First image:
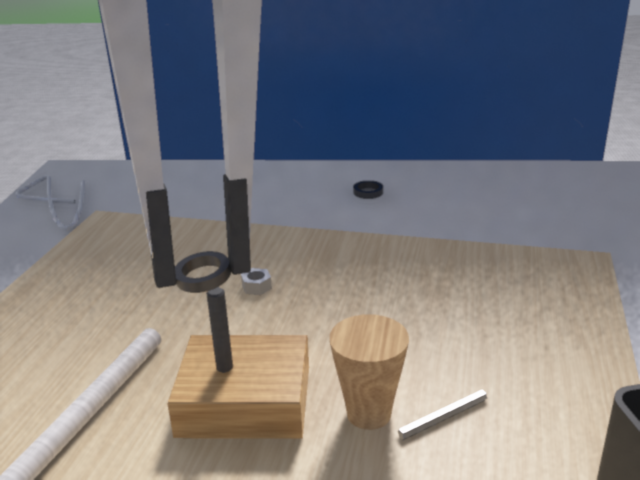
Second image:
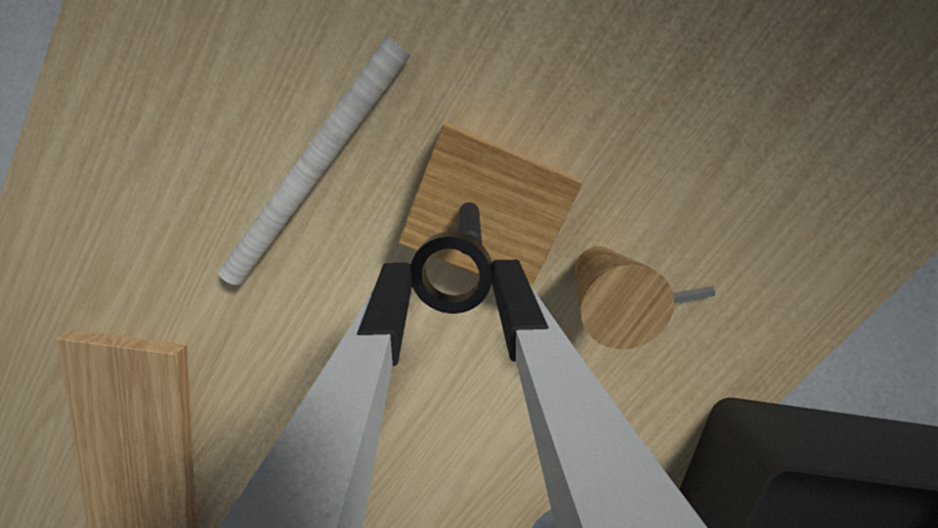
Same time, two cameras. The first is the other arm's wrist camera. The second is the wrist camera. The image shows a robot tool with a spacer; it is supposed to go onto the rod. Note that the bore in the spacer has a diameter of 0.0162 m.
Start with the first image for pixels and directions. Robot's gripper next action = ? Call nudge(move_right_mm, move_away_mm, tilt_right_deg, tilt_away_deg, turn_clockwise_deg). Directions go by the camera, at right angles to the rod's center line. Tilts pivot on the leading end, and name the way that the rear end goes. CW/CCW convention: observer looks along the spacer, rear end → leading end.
nudge(4.0, 5.0, 6, 2, 0)

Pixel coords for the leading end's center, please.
[203, 276]

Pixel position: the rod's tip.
[215, 290]

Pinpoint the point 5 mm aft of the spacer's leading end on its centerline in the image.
[201, 266]

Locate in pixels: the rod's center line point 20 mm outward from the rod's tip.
[210, 250]

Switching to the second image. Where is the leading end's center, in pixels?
[453, 269]

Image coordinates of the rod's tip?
[469, 244]

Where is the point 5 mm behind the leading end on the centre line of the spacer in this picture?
[450, 276]

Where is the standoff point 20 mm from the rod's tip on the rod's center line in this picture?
[469, 266]

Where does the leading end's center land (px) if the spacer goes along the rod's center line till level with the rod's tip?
[454, 257]

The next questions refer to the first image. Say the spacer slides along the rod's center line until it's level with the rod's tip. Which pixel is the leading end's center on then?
[206, 298]
